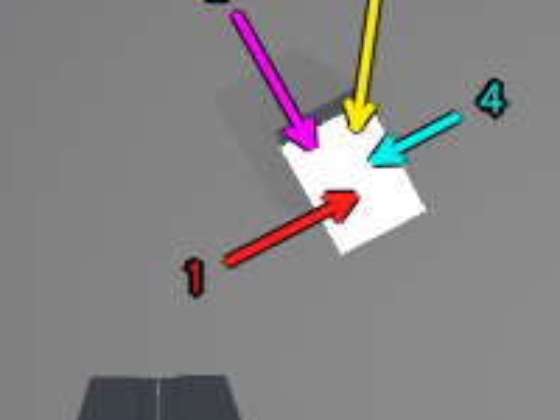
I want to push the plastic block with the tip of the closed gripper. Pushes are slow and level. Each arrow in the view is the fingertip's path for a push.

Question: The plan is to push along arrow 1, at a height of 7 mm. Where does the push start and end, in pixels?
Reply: From [228, 261] to [352, 197]

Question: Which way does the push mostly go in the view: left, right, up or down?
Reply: right

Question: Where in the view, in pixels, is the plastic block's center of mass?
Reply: [350, 170]

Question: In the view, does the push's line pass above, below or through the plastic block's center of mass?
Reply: Below it

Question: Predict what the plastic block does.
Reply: It slides, and turns counterclockwise by about 50° (seen from above).
